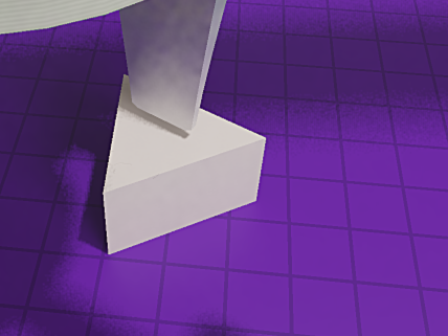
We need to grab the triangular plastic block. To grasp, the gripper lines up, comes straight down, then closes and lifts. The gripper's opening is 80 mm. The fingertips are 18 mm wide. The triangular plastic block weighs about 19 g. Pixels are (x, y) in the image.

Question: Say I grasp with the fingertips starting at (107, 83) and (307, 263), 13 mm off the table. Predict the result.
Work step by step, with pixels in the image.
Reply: Way in: clear.
The fingers overlap it by 13 mm from their tips.
Width at the pads: 41 mm
Once gripped, the pads press on it about 10° from head-on.
Weight: about 19 g
Center of mass: (164, 164), 7 mm horizontally from the middle of where it's gripped
The pads can hold that.
Answer: It's held firmly, and lifts cleanly.
